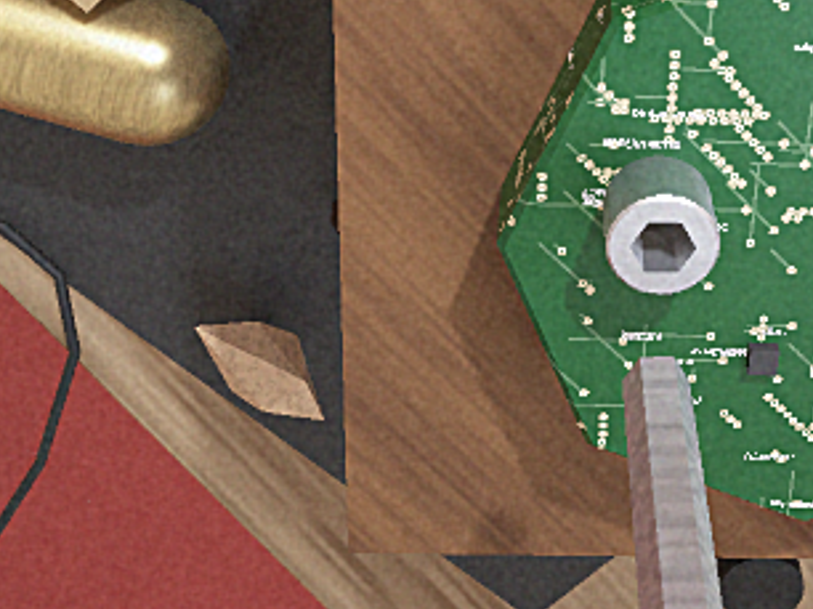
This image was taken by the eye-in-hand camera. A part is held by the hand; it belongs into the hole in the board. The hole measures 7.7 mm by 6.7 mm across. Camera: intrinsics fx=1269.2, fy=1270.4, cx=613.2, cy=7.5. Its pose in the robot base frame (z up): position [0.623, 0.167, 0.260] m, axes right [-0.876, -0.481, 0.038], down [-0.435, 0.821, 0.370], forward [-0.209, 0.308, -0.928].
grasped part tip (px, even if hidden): (655, 377)
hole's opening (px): (663, 247)
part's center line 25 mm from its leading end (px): (675, 561)
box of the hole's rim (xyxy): [631, 221, 695, 273]
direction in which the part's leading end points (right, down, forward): [-0.04, -0.39, 0.92]
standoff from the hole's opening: 0.0110 m
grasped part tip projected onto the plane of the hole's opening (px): (649, 317)
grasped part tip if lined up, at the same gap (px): (671, 304)
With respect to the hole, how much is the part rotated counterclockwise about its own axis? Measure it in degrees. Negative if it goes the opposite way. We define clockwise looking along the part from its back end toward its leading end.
1.5
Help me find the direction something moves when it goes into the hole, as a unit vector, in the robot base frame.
[0.00, 0.00, -1.00]
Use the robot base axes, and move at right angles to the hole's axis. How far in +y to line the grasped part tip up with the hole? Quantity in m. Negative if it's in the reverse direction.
-0.0090
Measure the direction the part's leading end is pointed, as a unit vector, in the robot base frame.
[0.02, -0.02, -1.00]
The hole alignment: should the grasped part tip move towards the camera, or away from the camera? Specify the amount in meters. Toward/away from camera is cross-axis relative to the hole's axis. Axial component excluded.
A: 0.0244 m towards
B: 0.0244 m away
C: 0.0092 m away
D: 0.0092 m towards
D
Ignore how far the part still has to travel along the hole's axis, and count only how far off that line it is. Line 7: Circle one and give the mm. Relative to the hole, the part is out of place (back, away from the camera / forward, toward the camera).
Back, away from the camera, 9.2 mm
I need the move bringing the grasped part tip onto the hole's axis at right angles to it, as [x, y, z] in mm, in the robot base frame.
[3.2, -9.0, 0.0]
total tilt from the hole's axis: 1.6 degrees
